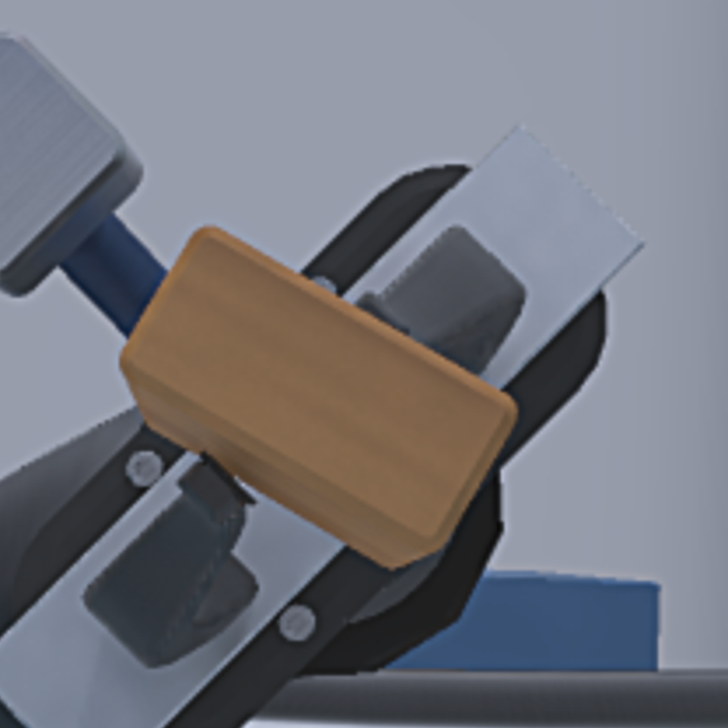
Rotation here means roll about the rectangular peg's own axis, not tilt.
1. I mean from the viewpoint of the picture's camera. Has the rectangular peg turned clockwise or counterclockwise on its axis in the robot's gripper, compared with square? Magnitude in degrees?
counterclockwise, 15 deg
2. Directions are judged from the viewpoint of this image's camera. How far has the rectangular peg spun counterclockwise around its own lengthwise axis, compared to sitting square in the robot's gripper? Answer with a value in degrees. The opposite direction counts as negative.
15
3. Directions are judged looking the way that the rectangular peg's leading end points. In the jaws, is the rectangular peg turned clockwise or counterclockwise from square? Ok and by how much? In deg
clockwise, 15 deg
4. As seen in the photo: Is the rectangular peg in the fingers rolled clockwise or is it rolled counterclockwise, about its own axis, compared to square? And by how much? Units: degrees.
counterclockwise, 15 deg
